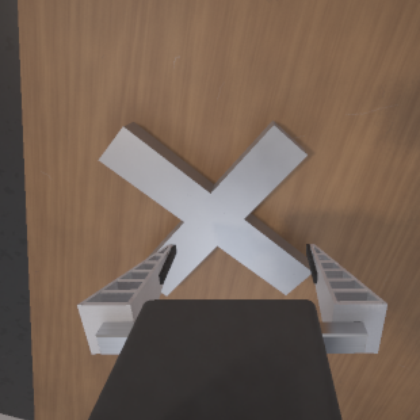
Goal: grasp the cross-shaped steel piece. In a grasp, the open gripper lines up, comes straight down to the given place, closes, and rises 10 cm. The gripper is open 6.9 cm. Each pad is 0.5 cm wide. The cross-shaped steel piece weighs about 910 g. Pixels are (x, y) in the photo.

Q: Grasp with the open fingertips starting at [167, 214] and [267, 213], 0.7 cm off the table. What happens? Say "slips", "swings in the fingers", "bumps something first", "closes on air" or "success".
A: success
